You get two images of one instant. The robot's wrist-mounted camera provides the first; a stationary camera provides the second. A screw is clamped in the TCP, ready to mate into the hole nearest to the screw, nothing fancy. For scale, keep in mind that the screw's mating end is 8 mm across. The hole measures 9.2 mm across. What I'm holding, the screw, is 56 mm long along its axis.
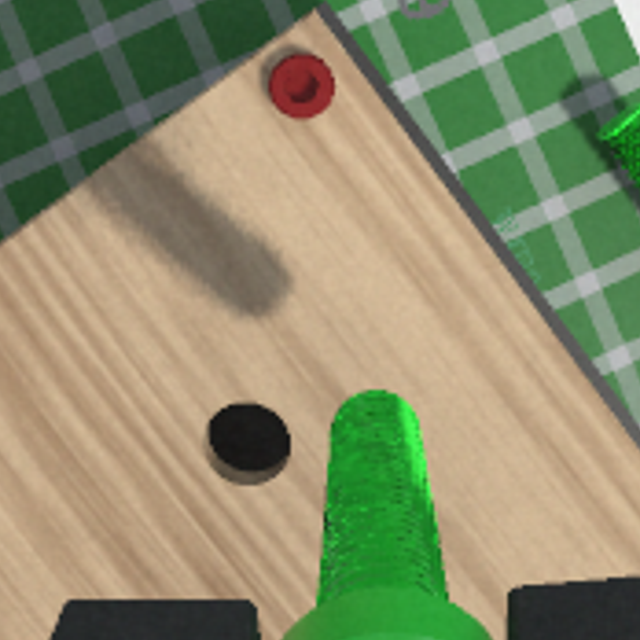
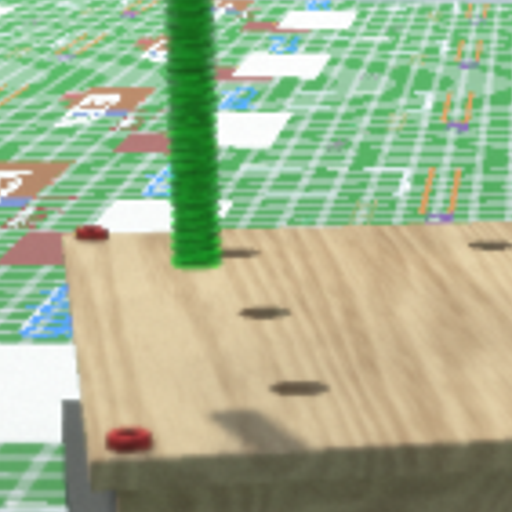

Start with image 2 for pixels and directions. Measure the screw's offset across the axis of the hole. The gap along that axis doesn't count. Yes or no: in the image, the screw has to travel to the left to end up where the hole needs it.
No
